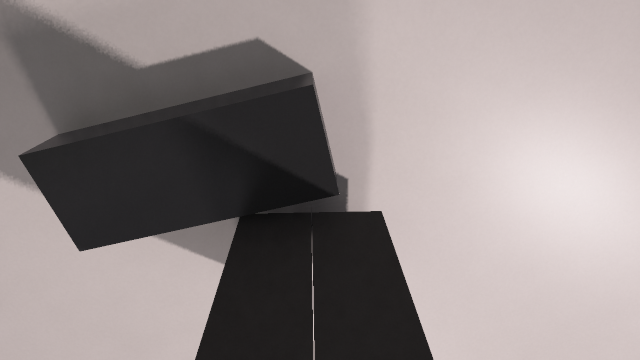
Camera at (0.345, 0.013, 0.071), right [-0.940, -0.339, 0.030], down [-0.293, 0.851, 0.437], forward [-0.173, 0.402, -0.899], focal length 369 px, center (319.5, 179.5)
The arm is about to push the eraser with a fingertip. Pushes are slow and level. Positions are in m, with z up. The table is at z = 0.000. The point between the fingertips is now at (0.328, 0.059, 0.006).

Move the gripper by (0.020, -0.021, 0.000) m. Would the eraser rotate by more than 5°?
Yes
